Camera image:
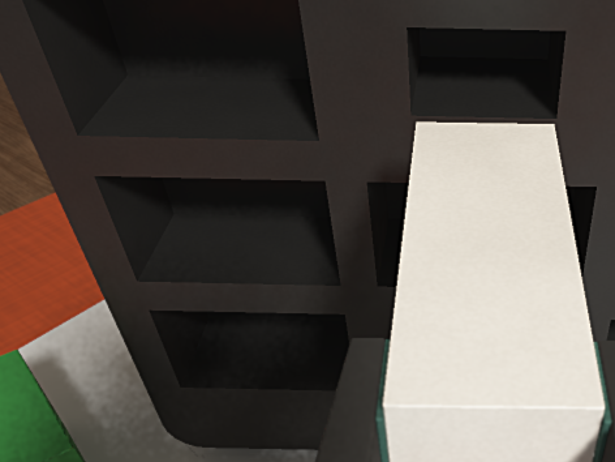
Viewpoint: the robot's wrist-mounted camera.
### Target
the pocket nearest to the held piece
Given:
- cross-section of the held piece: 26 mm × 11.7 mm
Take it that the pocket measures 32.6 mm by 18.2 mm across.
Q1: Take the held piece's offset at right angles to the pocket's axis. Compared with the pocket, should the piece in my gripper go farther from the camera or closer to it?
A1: It should go closer to the camera.

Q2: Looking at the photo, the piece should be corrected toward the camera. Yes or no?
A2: Yes
